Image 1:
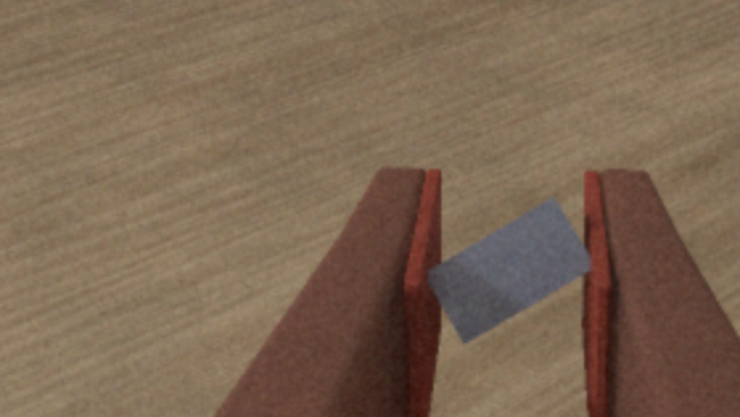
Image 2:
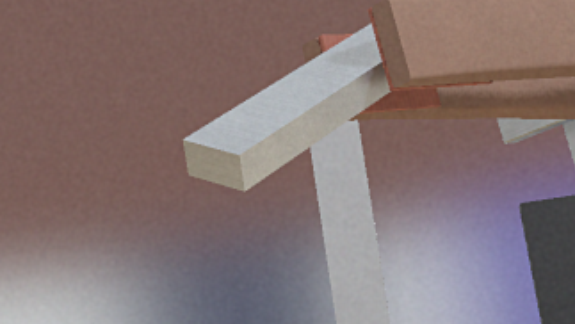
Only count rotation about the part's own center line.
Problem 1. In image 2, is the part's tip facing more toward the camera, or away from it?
Toward
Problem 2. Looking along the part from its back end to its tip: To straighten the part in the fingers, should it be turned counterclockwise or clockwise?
Clockwise
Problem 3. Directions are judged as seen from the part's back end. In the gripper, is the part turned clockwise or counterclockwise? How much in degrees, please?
Counterclockwise, 31°
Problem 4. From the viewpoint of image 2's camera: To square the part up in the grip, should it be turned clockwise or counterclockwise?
Counterclockwise
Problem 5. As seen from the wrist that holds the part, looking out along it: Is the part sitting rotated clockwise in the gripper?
No
